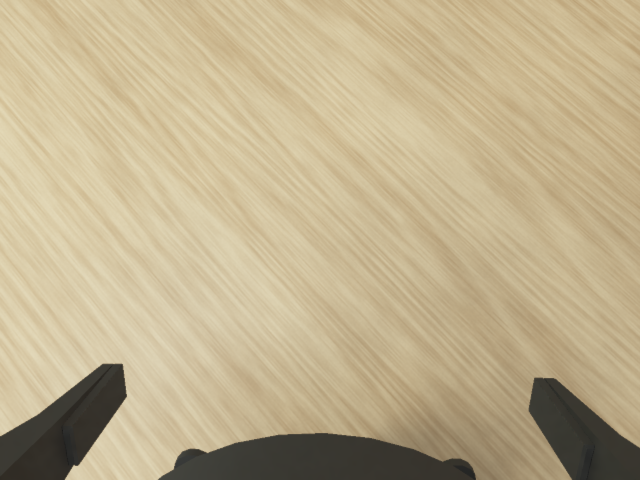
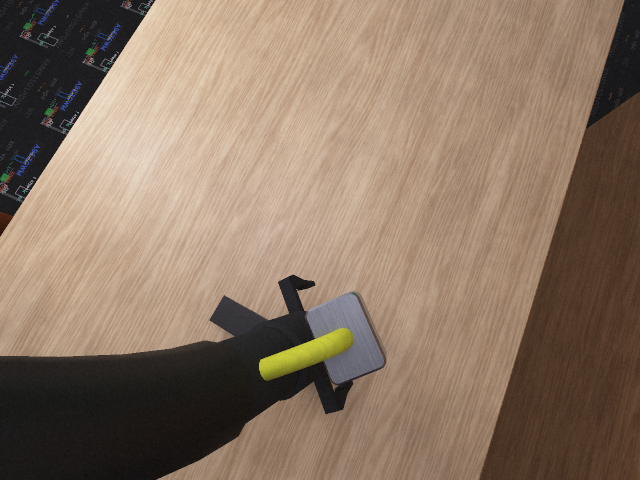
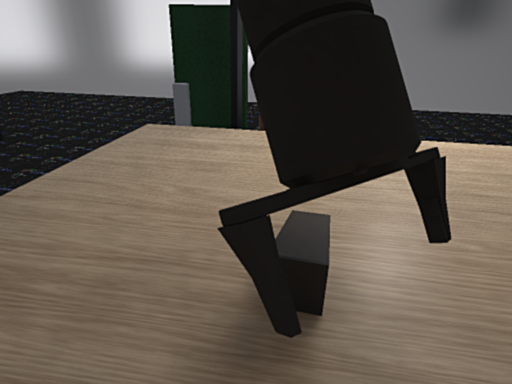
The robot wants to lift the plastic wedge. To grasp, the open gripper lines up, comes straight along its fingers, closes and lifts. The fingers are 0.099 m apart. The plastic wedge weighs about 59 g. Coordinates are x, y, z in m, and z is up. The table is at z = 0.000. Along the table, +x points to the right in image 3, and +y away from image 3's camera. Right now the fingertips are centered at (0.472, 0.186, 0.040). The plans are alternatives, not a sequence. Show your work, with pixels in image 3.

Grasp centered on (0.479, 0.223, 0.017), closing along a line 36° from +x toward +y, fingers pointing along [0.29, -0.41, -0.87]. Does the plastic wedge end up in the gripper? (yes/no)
Open fingertips: (297, 306) and (411, 242)
Their height above the table: 0.017 m
Way in: clear.
The fingers overlap it by 0.022 m from their tips.
They meet a corner or a slope.
That's too steep for friction to hold.
Answer: no

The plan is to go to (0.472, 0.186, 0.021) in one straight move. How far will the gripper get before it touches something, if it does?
Path of the gripper's tip: (379, 278) to (372, 311)
Height above the table: 0.040 m to 0.021 m
Nothing is in the way.
Answer: All the way

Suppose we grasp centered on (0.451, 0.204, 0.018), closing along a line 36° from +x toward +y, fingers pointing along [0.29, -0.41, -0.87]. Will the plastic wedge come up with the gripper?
Open fingertips: (237, 335) and (378, 258)
Their height above the table: 0.018 m
Way in: clear.
The fingers overlap it by 0.021 m from their tips.
They meet a corner or a slope.
That's too steep for friction to hold.
Answer: No
